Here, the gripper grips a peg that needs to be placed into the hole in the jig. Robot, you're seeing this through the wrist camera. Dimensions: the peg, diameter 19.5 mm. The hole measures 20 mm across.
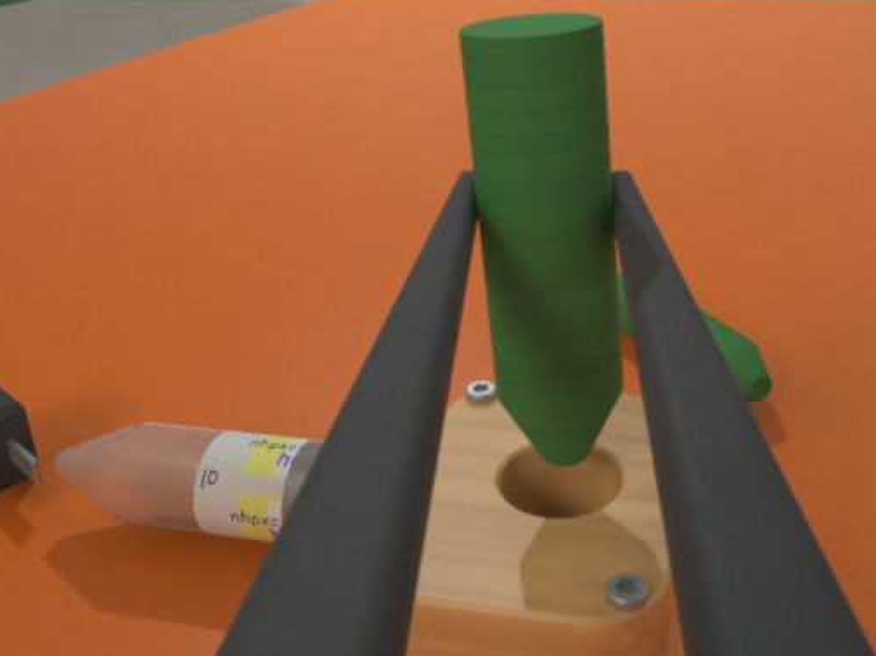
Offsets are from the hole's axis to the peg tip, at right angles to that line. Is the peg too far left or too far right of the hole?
right
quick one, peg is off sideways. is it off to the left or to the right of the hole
to the right
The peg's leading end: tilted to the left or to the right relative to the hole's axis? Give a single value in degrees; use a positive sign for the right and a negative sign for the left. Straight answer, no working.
2
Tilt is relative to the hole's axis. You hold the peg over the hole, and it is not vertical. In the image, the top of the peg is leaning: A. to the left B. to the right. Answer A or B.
A
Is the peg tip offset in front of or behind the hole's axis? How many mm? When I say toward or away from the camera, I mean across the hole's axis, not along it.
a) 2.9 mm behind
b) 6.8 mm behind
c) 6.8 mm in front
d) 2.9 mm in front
d
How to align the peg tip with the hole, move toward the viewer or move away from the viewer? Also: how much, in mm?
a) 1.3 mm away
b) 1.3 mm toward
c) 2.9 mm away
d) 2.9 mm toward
c
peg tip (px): [565, 452]
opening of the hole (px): [560, 476]
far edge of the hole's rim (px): [559, 440]
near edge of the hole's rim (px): [561, 515]
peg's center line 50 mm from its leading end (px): [540, 146]
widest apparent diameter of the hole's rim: 123 px
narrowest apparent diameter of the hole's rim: 75 px
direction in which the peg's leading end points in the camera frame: [0.08, 0.94, 0.32]
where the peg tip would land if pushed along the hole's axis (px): [566, 486]
